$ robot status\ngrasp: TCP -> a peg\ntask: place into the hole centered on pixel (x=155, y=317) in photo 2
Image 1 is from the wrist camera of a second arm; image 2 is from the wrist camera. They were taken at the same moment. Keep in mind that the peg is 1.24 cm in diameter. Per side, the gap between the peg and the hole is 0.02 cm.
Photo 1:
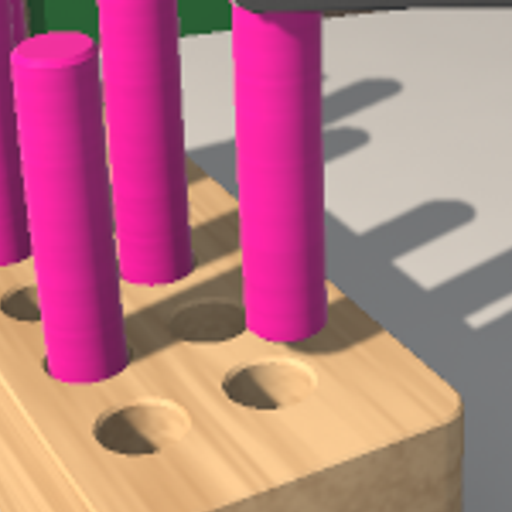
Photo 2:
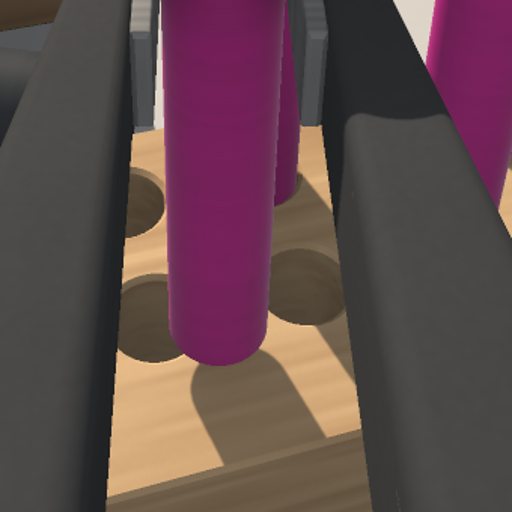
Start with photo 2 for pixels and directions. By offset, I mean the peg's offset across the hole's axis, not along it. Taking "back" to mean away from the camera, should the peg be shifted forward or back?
back
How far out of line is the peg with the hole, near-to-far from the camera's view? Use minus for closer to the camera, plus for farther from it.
-4.8 mm
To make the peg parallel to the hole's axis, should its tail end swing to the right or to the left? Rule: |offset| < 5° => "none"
none
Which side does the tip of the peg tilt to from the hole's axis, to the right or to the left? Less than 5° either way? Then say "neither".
neither
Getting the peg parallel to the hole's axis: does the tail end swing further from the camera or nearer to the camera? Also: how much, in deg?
0°
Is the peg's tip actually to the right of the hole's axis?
yes
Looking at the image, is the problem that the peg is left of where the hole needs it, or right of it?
It's right of it.
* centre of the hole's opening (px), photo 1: (269, 382)
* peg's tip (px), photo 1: (287, 324)
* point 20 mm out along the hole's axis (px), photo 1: (263, 262)
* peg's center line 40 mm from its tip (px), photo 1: (278, 76)
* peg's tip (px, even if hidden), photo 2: (218, 326)
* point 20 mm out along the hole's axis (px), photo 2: (151, 213)
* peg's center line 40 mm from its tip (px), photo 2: (221, 90)
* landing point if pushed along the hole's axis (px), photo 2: (217, 347)
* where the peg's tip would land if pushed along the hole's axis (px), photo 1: (288, 348)
